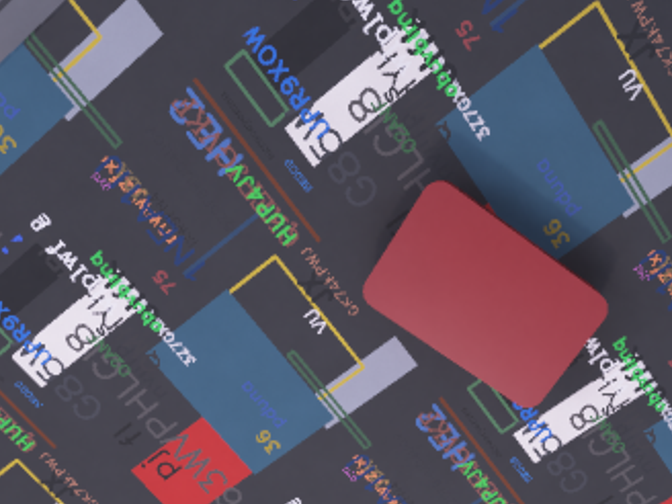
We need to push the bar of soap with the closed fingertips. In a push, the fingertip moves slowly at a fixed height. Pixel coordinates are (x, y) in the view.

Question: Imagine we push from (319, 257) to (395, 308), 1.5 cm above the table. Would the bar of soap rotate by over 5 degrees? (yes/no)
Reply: yes
